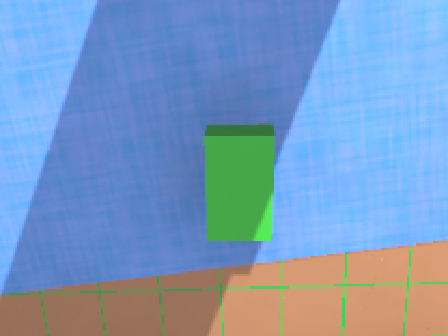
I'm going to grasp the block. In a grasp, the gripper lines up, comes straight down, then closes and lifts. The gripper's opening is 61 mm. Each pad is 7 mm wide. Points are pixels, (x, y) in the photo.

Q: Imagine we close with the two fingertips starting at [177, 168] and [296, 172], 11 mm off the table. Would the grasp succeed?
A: Yes.
